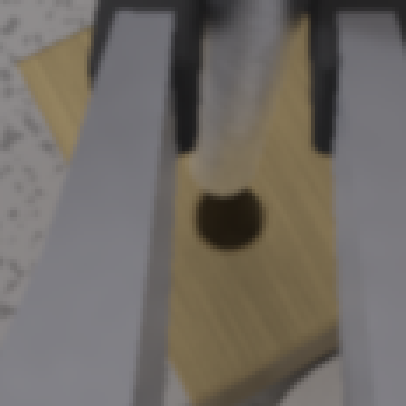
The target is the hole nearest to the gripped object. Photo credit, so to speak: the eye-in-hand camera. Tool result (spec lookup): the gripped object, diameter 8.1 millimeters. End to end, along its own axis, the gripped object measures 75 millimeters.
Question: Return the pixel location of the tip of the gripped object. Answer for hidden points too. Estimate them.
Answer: (223, 162)
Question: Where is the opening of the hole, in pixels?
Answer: (230, 214)
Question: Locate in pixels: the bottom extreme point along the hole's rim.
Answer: (229, 249)
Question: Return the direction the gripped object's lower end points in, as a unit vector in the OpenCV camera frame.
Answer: [-0.08, 0.32, 0.94]
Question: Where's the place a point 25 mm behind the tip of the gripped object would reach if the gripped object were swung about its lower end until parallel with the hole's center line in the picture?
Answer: (219, 96)
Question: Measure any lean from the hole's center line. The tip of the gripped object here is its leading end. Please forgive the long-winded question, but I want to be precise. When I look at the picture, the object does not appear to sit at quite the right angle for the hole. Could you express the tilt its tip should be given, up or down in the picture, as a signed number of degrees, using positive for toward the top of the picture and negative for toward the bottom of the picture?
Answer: -2°
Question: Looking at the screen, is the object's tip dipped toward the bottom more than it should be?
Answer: No
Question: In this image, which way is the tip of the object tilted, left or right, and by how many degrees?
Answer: Left, 4 degrees
